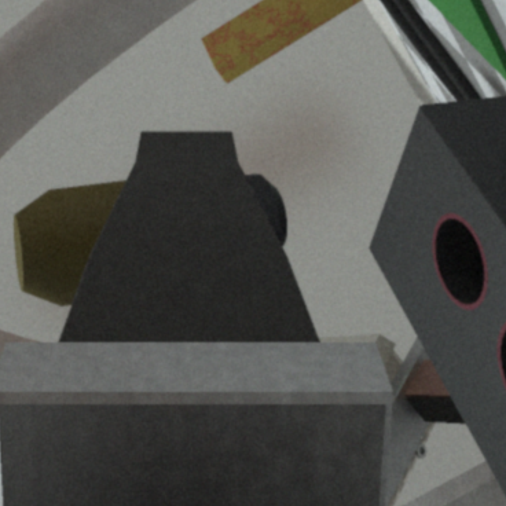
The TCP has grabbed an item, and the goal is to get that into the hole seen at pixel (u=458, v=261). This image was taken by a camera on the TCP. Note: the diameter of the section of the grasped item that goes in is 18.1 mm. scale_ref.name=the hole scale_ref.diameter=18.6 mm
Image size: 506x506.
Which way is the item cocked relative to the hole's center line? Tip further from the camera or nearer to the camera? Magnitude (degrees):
0°

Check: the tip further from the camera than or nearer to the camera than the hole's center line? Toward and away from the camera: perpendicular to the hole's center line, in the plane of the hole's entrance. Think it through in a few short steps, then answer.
Tip at (275,216), hole at (458,261)
Gap along the axis ≈ 42.3 mm
Pushed straight in, it lands at (455,190)
Its miss has a component of 11.4 px nearer to the camera
Scale that way ≈ 2.49 px/mm
Offset = 11.4 / 2.49 = 4.6 mm
Answer: Nearer

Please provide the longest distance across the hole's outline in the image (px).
88 px

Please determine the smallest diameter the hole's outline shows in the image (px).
45 px

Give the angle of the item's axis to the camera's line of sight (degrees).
69°

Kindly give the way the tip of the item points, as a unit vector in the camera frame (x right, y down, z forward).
[0.96, -0.08, 0.28]

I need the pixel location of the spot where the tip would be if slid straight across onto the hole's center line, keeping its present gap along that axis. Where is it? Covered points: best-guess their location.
(279,290)

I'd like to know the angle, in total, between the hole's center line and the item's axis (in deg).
0°
